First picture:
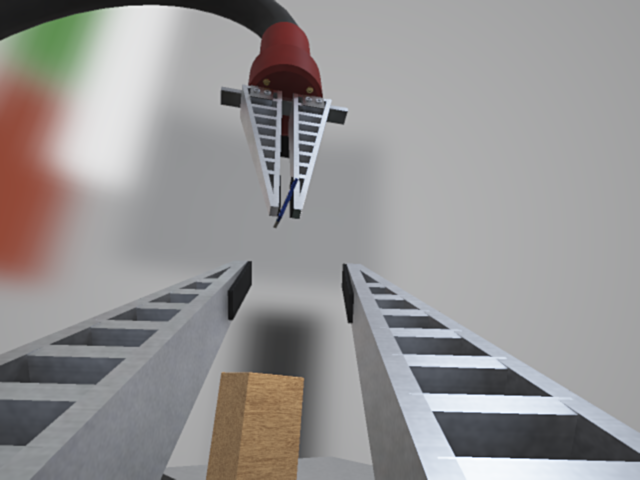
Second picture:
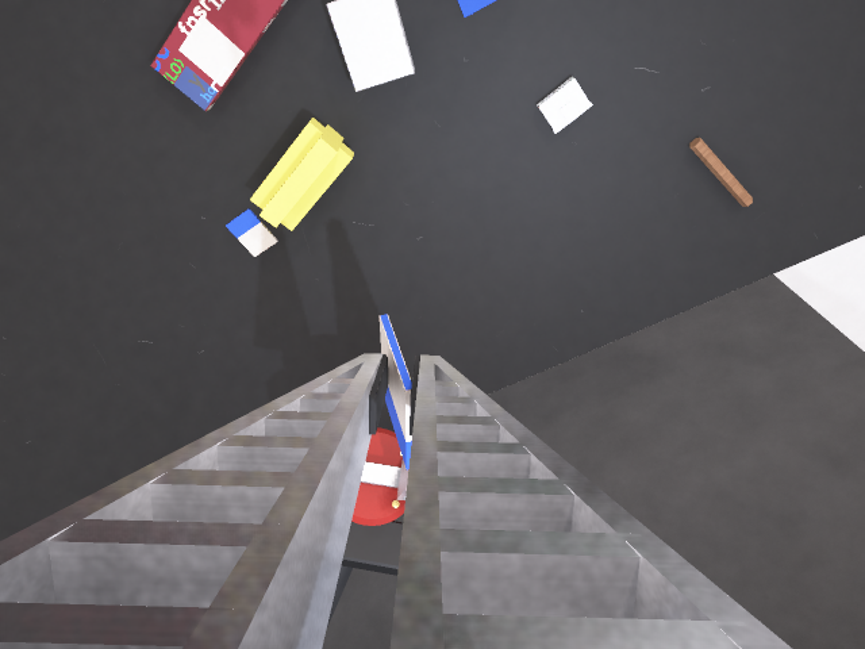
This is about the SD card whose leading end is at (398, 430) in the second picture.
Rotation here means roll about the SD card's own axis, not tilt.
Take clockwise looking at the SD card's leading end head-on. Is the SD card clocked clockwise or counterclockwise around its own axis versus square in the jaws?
Clockwise
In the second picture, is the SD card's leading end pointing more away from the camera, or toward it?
Away
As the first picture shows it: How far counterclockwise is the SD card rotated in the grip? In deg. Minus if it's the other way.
-18
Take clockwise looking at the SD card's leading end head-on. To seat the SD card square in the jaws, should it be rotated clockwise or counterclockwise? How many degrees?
18 degrees counterclockwise
